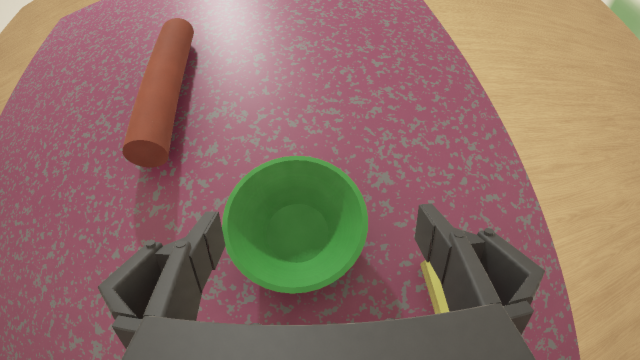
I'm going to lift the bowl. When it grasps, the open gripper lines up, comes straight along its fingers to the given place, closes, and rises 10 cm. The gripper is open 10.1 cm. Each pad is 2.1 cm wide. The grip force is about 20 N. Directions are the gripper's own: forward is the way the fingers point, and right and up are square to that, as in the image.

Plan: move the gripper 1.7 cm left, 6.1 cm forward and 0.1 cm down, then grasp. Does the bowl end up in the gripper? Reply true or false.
true
